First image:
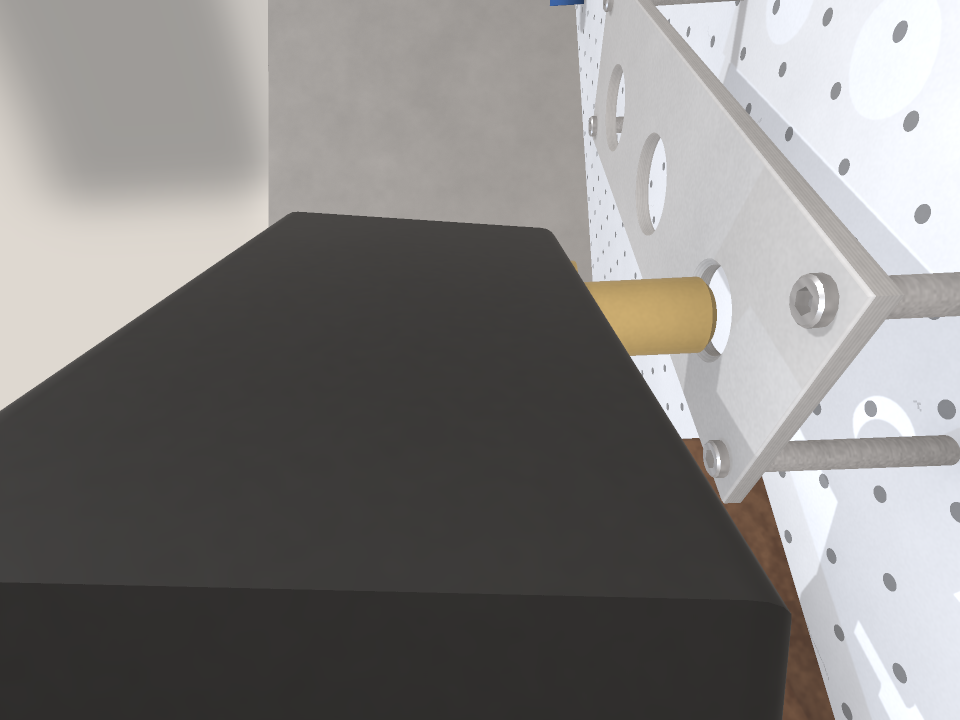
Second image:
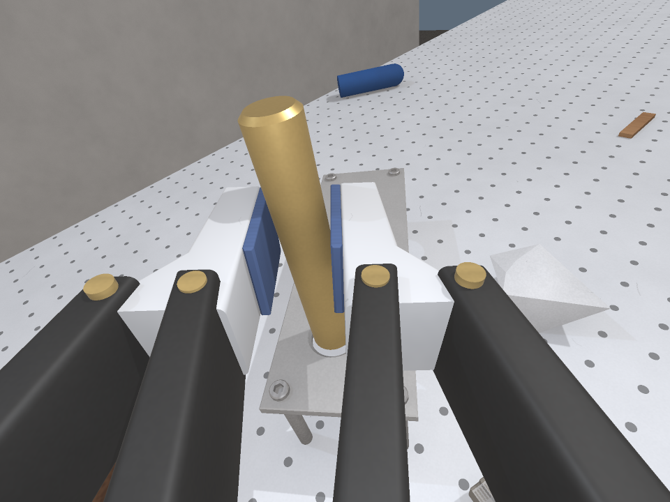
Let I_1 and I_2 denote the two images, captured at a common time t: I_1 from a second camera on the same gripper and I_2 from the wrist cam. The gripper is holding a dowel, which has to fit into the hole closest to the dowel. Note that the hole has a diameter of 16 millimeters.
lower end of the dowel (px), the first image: (703, 314)
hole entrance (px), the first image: (706, 311)
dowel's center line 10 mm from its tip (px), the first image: (645, 317)
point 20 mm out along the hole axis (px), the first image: (592, 316)
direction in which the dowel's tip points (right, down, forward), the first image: [1.00, -0.05, -0.02]
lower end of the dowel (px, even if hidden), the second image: (333, 334)
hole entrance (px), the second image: (333, 334)
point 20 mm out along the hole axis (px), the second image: (322, 296)
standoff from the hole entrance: 0.001 m
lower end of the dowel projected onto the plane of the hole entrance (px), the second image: (333, 336)
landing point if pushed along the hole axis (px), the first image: (709, 314)
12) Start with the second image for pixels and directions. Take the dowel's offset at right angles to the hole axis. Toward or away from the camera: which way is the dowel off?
Toward the camera
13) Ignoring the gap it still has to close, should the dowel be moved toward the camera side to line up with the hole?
No
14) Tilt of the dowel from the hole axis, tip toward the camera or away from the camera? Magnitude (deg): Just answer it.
0°
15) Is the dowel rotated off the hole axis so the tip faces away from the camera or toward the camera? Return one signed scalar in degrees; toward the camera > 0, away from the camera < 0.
0
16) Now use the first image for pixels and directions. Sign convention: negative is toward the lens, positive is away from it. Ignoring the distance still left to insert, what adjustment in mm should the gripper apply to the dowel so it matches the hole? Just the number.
1
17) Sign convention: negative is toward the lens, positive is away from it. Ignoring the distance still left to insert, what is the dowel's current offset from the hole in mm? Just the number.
-1
